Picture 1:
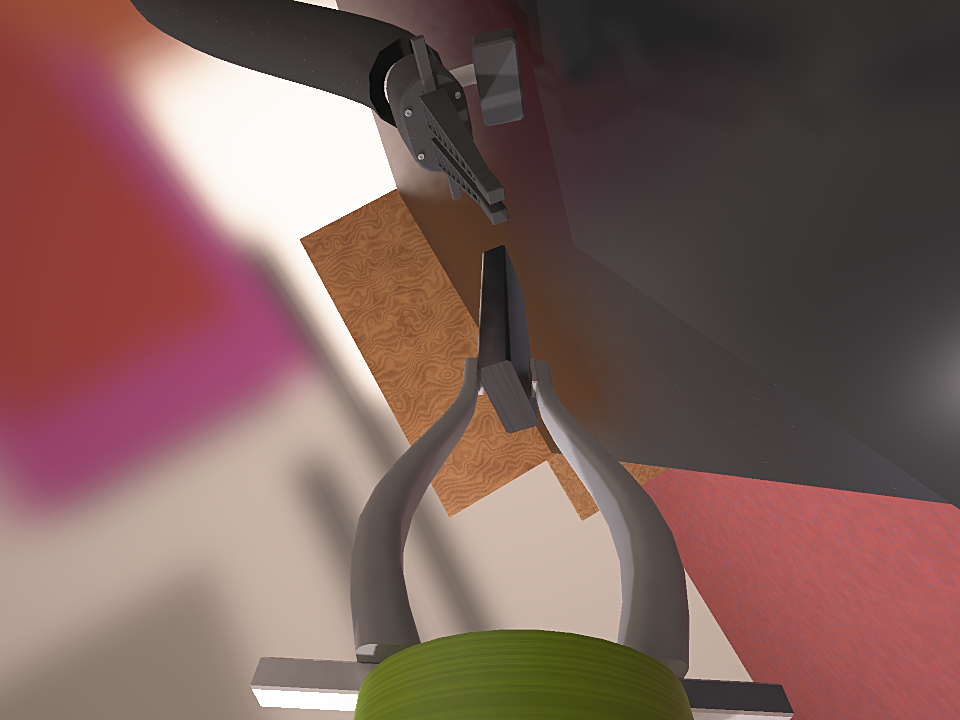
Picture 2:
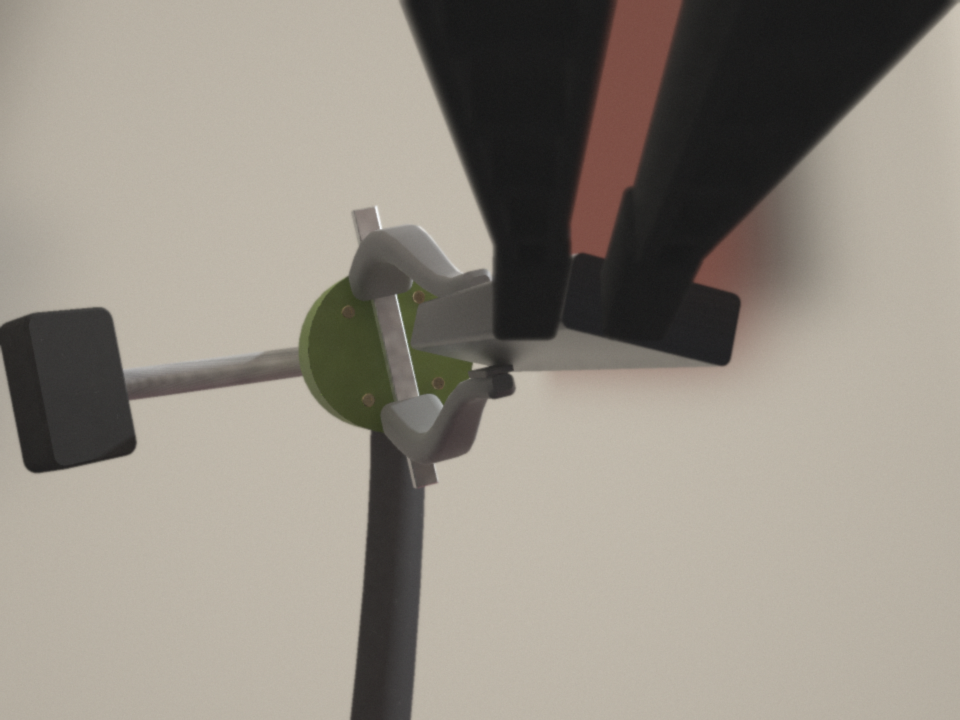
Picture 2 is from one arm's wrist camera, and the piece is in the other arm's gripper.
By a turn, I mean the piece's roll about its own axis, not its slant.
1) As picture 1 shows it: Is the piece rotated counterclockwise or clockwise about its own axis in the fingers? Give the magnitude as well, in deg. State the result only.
Counterclockwise, 25°
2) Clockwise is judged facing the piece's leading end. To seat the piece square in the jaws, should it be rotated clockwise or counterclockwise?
Counterclockwise
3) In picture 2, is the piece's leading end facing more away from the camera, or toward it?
Toward
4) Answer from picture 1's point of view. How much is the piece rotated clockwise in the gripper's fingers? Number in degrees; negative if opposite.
-25
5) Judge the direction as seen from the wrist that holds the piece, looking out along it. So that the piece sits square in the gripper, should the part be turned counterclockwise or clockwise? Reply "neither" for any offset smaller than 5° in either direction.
Clockwise
